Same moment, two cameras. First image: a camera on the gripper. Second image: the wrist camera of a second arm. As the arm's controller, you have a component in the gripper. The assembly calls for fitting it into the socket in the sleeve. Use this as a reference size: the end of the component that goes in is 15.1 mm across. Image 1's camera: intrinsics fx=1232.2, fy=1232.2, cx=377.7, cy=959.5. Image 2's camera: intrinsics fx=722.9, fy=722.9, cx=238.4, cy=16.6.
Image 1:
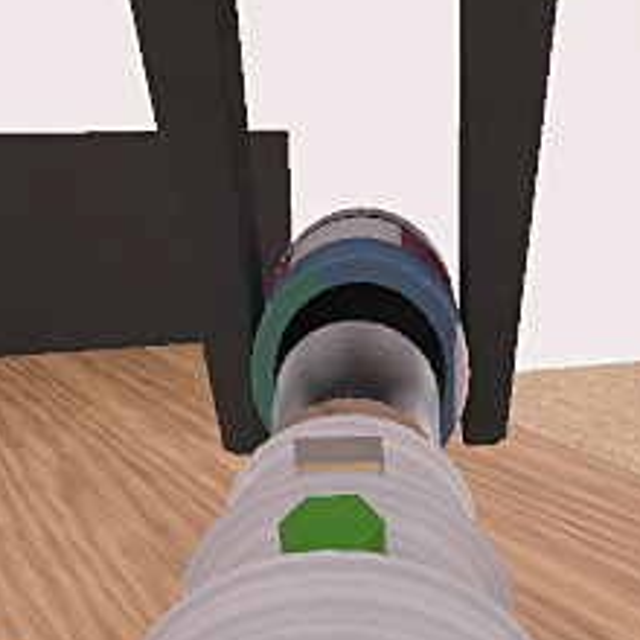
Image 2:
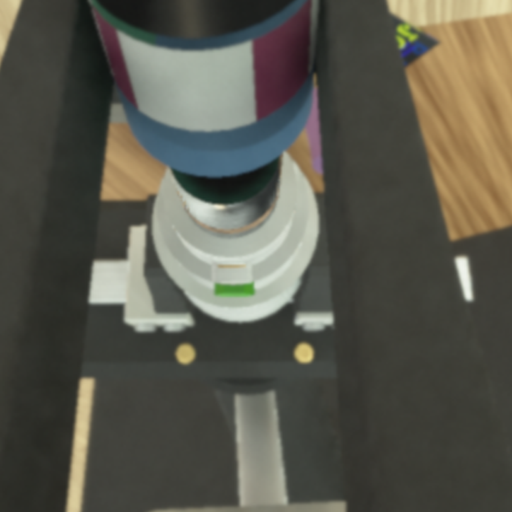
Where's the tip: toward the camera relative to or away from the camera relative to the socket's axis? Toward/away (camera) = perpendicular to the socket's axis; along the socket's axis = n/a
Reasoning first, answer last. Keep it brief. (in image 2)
Image 2: tip at (223, 148), socket at (218, 93)
Image 1: tip at (356, 400), socket at (360, 378)
Let g be the gap along the axis, d the offset away from image 2's camera, and s the offset to the right in image 2
s ≈ -0.2 mm
In image 2 it looks 7.0 mm out along the axis: 0.57 g - 0.82 d = 7.0
In image 1 it looks 1.8 mm out along the axis: 0.24 g + 0.97 d + 0.03 s = 1.8
Solving: g = 11.0 mm, d = -0.9 mm
So: toward
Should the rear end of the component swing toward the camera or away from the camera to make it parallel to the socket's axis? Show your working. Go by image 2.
Tip at (223, 148)
50 mm back along its center line: (235, 223)
If it were straight, that would be at (241, 289)
The difference has a component of 63.1 px away from the camera
At about 5.3 px/mm, that's 63.1 / 5.3 = 11.9 mm
Its rear end leans asin(11.9 / 50) = 14° that way, so its tip points toward the camera
So: toward
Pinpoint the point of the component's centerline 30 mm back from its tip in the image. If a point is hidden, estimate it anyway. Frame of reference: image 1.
(348, 601)
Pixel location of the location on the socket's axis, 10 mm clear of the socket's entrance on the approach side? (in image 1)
(358, 406)
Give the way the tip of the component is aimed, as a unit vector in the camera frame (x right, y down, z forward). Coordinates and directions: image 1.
[0.01, -0.80, 0.61]
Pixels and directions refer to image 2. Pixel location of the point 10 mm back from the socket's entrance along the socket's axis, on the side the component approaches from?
(224, 137)
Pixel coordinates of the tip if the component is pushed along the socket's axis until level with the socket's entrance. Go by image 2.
(217, 99)
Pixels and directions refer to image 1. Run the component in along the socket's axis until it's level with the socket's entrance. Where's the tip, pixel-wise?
(358, 369)
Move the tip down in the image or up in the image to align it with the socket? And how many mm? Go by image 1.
down, 0.9 mm
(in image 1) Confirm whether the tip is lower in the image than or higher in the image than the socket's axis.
higher
